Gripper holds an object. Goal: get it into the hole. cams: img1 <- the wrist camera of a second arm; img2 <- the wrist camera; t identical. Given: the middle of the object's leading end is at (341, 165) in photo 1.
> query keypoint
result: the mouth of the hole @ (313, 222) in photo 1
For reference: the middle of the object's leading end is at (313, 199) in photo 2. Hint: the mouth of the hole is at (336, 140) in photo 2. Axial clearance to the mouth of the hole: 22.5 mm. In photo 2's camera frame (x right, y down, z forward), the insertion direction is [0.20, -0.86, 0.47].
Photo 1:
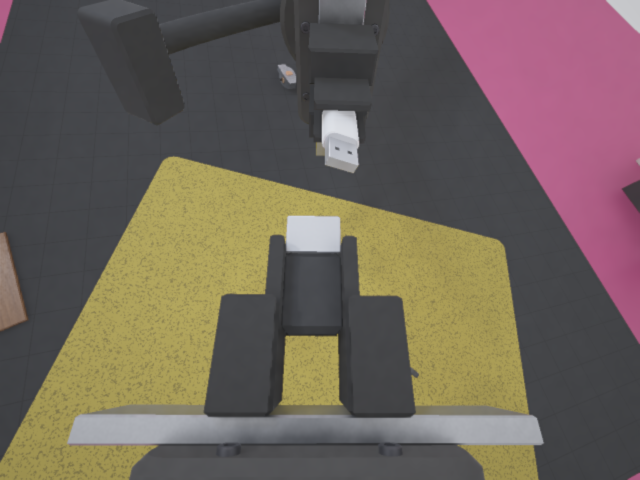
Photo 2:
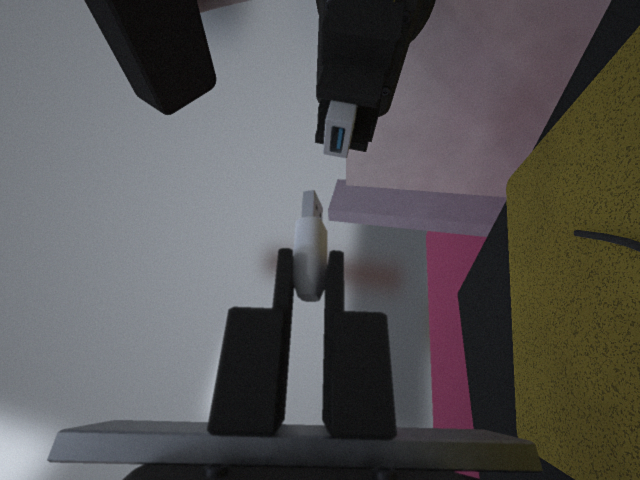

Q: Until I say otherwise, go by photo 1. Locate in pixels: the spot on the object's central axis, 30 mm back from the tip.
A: (339, 119)
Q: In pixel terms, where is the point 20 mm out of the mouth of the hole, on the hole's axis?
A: (314, 177)
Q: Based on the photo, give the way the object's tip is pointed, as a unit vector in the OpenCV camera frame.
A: [-0.01, 0.82, -0.57]
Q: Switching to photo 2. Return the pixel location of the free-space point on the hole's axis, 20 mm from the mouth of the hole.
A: (327, 179)
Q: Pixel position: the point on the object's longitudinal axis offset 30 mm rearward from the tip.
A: (309, 273)
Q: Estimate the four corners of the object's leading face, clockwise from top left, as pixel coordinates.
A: (302, 191), (314, 189), (323, 207), (312, 208)
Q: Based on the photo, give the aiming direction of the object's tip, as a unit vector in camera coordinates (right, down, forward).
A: [0.03, -0.89, 0.46]
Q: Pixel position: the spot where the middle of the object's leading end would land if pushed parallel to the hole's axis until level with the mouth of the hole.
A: (324, 157)
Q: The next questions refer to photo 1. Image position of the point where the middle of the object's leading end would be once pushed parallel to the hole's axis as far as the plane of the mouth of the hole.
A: (343, 217)
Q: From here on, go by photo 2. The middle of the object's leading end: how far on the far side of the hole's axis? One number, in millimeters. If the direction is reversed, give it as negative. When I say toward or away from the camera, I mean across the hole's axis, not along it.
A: 10.6
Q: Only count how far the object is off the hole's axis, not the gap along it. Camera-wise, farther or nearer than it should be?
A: Farther
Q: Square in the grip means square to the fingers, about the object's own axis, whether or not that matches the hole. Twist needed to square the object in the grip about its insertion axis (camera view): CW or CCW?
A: CW
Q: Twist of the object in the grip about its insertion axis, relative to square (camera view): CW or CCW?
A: CCW
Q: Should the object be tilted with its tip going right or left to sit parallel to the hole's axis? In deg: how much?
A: Right, 9.9°
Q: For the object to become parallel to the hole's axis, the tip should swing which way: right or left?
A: Right
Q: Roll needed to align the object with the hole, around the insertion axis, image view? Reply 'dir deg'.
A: cw 18.3
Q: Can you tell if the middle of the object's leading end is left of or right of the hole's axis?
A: Left
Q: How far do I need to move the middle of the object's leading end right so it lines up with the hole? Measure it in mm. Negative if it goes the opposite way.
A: 3.2
